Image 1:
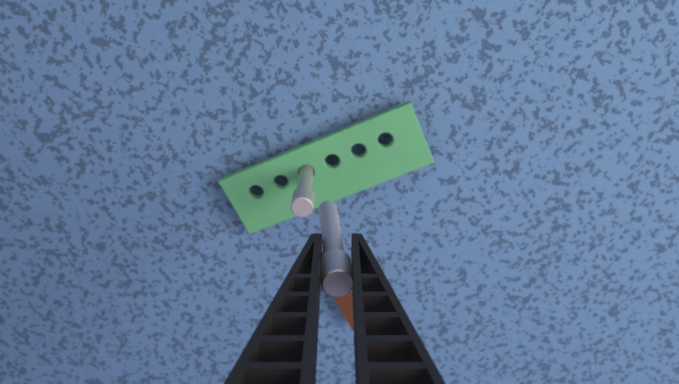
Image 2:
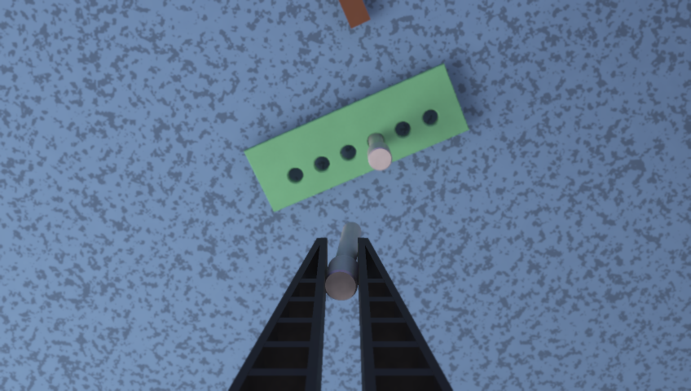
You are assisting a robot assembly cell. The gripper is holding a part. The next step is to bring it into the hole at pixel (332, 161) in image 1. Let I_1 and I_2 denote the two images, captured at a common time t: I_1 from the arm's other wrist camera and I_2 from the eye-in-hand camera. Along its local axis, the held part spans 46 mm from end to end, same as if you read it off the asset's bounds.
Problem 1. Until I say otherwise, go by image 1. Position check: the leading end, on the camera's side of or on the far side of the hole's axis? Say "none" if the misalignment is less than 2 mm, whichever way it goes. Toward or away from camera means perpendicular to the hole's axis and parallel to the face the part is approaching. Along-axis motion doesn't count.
Camera's side
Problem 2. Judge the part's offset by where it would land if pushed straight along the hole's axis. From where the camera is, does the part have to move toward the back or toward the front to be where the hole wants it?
back
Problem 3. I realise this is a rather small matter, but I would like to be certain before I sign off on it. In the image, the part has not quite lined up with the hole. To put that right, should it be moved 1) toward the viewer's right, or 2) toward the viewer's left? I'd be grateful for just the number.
1
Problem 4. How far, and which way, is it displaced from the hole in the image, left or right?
1 mm left
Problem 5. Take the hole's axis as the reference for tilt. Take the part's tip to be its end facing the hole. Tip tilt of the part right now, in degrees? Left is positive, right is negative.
+5°
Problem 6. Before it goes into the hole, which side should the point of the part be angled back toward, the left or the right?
It should be angled back toward the right.
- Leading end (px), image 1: (327, 208)
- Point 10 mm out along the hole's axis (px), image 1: (331, 170)
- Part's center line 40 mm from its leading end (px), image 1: (336, 272)
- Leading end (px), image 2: (351, 230)
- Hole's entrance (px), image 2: (348, 152)
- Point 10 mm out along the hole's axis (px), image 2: (349, 157)
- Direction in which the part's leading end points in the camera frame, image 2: [0.08, -0.29, 0.95]
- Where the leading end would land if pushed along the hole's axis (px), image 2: (350, 178)
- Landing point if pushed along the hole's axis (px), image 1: (330, 136)
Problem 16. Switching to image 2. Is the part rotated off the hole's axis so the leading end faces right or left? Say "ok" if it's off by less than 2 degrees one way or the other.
Right
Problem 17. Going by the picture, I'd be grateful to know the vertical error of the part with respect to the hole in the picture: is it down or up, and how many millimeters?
Down, 13 mm
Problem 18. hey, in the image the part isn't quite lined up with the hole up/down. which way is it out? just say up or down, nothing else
down
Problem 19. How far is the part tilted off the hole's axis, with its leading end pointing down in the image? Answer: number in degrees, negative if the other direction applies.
0
